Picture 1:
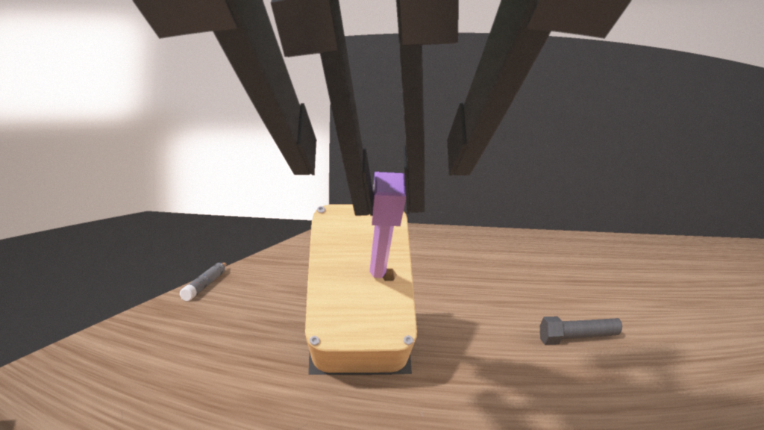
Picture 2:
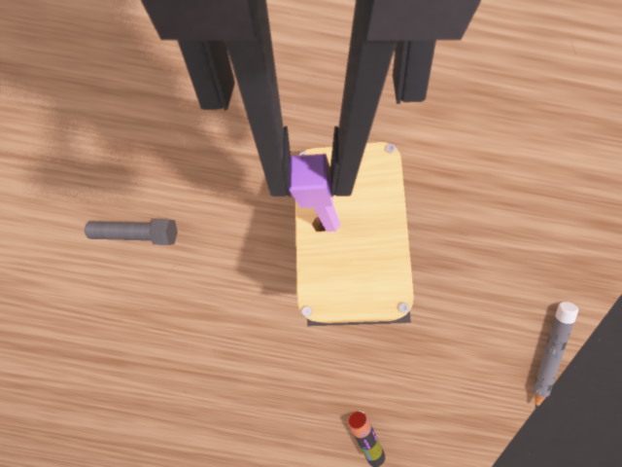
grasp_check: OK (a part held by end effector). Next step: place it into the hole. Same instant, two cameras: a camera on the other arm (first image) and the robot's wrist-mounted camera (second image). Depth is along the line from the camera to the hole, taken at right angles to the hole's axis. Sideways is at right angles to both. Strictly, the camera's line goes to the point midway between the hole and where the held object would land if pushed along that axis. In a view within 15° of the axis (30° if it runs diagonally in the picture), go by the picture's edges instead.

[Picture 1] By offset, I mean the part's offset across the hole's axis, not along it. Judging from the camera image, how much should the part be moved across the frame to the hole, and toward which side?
6.7 mm toward the right
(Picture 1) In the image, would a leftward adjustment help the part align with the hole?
No
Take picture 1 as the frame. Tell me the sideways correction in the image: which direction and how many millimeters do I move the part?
Right, 6.7 mm
